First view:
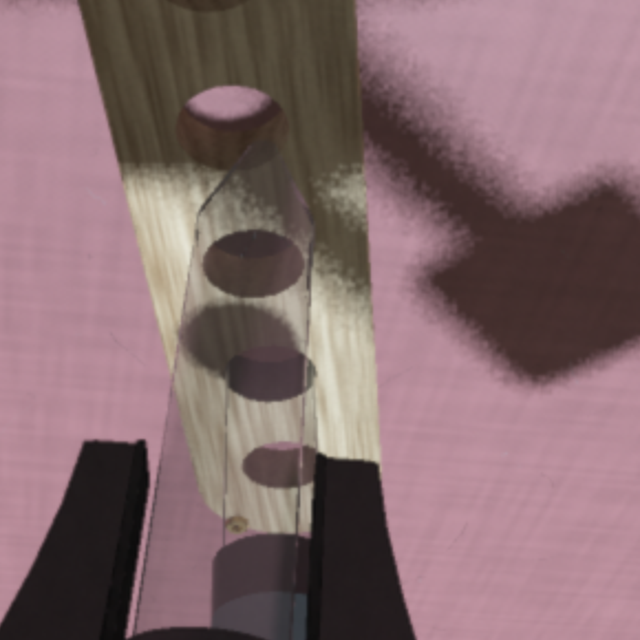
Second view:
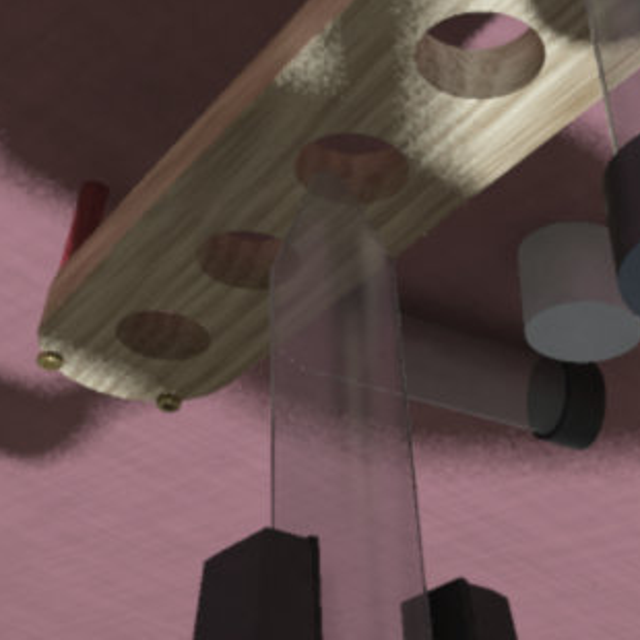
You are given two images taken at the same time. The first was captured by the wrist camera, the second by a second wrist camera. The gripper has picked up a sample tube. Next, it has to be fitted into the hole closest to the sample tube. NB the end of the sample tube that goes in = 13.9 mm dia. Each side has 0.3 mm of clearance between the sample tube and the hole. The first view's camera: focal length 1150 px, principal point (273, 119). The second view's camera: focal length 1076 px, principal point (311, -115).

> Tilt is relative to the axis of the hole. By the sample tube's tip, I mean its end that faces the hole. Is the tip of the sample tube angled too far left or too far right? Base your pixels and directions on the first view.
Too far right

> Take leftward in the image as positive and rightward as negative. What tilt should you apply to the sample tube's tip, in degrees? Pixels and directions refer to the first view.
5°

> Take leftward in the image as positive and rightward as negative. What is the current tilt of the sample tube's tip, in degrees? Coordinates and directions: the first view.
-5°

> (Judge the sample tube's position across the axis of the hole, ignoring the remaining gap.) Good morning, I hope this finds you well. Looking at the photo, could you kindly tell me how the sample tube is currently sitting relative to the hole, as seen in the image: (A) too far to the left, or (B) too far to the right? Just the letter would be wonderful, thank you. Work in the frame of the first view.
B

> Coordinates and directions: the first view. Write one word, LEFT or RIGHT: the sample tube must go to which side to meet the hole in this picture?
LEFT

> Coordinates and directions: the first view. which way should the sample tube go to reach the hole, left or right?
left

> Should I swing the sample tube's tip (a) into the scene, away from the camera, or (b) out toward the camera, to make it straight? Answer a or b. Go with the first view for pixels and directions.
a
